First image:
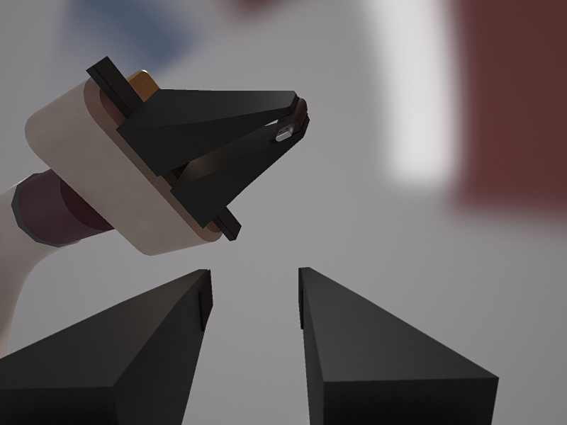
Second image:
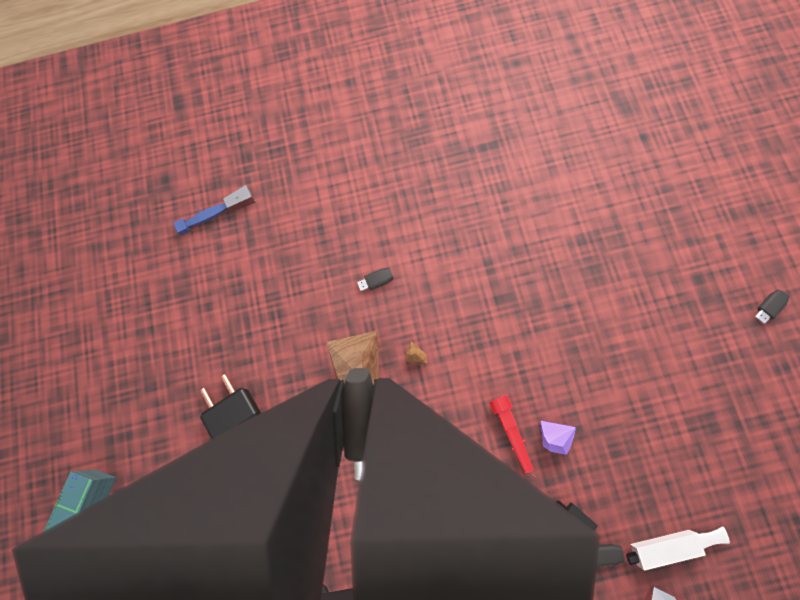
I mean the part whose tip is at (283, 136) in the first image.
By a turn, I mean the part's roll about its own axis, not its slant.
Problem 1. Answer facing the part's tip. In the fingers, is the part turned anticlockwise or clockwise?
Anticlockwise
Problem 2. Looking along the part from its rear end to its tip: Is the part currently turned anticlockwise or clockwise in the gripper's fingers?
Clockwise
